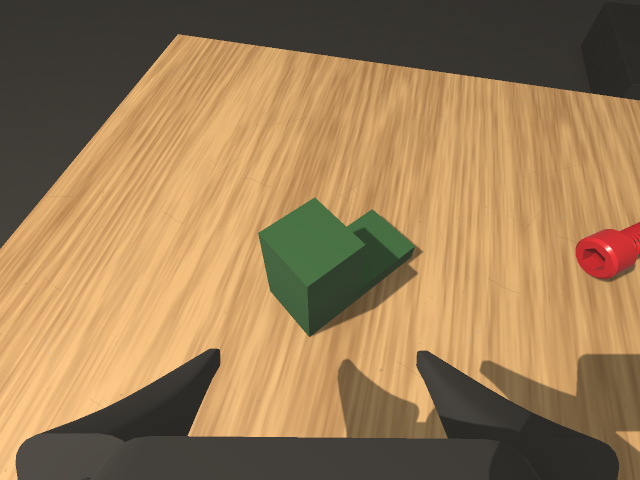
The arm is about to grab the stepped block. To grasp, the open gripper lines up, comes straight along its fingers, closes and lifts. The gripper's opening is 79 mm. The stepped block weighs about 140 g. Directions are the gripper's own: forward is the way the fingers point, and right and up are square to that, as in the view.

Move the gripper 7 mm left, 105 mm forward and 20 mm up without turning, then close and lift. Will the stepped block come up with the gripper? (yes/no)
yes

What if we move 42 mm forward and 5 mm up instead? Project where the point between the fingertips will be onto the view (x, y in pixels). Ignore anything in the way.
(318, 308)

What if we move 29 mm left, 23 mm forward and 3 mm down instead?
(255, 339)

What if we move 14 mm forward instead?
(318, 343)
